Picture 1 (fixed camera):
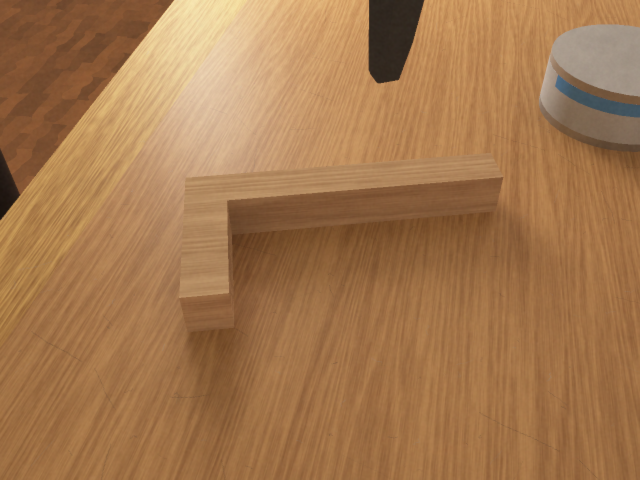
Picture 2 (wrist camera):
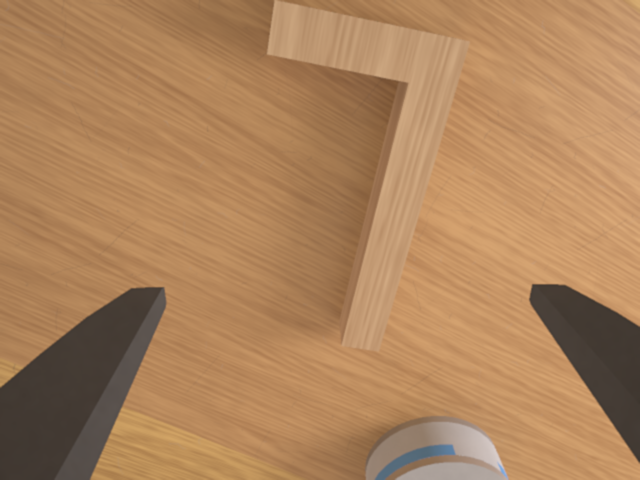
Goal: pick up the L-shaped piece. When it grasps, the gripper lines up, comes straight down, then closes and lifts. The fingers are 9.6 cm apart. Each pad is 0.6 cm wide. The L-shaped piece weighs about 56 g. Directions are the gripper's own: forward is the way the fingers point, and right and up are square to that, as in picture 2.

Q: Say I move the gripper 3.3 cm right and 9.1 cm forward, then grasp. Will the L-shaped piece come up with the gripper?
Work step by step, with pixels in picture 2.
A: Open fingertips: [297, 184] and [522, 183]
Their height above the table: 3.2 cm
Way in: clear.
Between the pads: nothing. They close 1.0 cm short of it.
Answer: No.

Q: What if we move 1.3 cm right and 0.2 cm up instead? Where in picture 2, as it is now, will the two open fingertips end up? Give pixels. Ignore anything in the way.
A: [214, 288] and [580, 285]

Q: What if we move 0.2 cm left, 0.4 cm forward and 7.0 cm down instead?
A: [187, 474] and [481, 470]

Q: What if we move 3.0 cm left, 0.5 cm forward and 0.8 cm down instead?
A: [65, 312] and [413, 309]

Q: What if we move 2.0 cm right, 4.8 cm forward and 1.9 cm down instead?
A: [261, 272] and [523, 270]

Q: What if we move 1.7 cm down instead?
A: [173, 347] and [520, 343]

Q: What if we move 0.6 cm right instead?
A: [188, 294] and [553, 291]

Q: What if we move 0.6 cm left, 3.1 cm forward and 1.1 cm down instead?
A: [175, 275] and [470, 273]

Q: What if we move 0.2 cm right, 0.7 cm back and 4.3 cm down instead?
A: [186, 437] and [522, 433]
